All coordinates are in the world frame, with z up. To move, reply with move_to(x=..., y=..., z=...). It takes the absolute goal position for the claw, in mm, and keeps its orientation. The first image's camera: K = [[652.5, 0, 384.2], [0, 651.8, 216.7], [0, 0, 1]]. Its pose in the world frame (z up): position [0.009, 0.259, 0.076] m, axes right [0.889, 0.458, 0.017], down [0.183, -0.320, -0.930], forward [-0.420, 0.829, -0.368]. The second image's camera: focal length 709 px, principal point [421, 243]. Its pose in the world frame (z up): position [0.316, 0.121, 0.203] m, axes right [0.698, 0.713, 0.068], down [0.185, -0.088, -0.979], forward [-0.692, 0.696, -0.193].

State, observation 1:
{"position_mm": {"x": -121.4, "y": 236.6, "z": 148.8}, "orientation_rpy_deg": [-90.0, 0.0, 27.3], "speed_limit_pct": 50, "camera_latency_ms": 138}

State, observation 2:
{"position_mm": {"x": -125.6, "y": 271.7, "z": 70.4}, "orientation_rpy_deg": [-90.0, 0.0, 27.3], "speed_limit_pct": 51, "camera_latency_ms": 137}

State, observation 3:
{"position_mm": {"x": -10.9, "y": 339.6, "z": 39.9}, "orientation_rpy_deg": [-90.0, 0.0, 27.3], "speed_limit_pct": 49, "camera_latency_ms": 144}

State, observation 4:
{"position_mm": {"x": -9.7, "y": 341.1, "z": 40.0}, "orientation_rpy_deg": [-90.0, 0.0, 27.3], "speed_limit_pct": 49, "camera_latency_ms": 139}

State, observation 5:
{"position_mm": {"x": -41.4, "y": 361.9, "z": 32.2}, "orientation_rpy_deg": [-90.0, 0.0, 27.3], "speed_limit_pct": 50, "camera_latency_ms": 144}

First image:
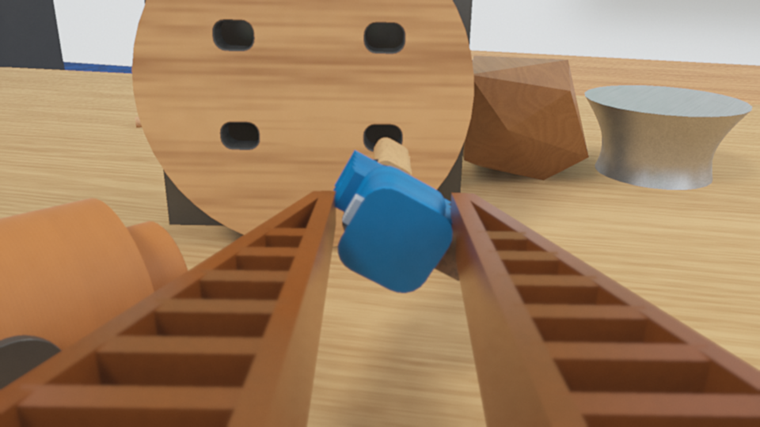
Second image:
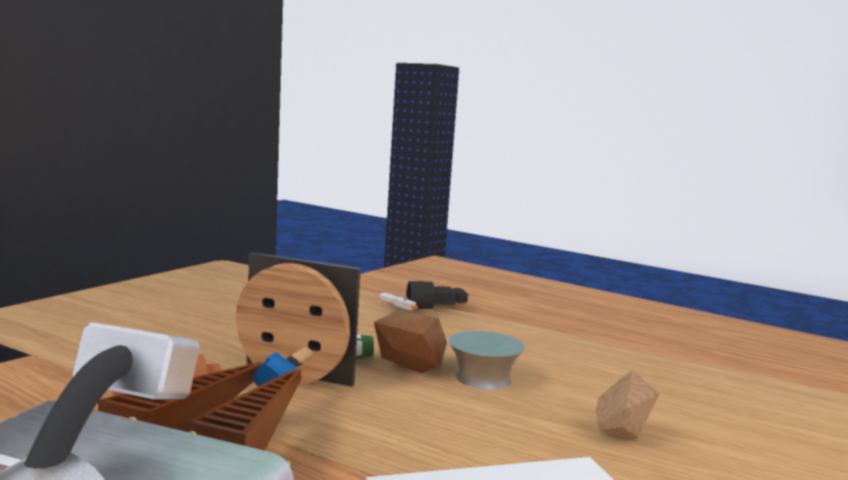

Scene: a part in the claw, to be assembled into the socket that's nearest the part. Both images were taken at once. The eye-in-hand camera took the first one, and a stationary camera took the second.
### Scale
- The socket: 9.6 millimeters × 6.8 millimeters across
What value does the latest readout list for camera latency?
144 ms

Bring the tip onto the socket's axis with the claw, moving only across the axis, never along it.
move_to(x=-43.2, y=360.9, z=31.9)

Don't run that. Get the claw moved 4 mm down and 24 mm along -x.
move_to(x=-65.4, y=361.9, z=28.2)

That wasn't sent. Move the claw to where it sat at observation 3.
move_to(x=-10.9, y=339.6, z=39.9)
